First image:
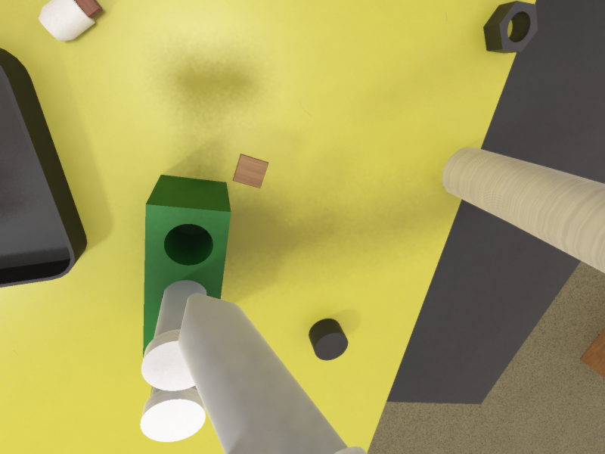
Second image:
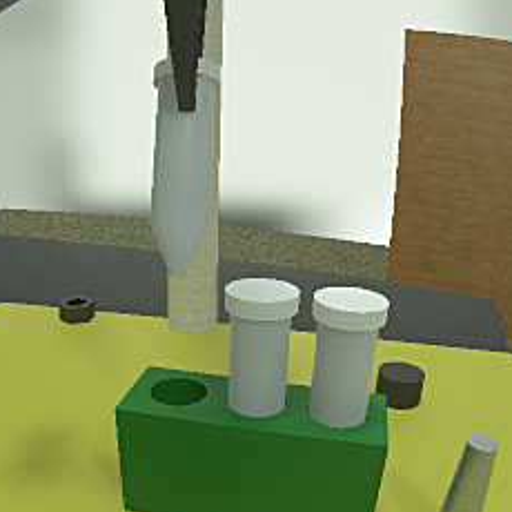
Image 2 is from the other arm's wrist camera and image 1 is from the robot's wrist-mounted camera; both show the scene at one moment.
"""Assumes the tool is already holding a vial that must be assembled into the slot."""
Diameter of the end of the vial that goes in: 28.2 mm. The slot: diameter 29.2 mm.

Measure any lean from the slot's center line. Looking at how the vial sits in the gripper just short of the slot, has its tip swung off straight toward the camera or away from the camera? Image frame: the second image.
Its tip has swung 19.4° toward the camera.

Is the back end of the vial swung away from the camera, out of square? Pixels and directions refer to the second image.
Yes

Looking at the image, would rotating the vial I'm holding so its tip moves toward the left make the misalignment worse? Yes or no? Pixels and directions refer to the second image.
Yes

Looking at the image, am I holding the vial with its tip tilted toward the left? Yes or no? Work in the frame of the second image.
Yes

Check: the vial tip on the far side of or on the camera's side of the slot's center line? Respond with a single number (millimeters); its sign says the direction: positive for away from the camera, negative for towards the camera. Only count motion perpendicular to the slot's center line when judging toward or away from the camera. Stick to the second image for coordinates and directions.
6

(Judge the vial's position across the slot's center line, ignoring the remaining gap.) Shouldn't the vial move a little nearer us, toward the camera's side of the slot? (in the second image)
Yes
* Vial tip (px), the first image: (194, 299)
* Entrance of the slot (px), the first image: (189, 245)
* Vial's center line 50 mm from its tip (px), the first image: (238, 373)
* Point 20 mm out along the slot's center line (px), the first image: (187, 261)
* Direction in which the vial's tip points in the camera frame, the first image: [-0.56, -0.35, 0.75]
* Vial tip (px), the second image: (177, 276)
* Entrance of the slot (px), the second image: (178, 391)
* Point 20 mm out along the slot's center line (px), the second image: (178, 355)
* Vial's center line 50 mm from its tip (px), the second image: (181, 173)
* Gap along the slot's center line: 59 mm
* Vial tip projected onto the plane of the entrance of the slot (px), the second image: (178, 385)
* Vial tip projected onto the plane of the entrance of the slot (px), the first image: (198, 243)
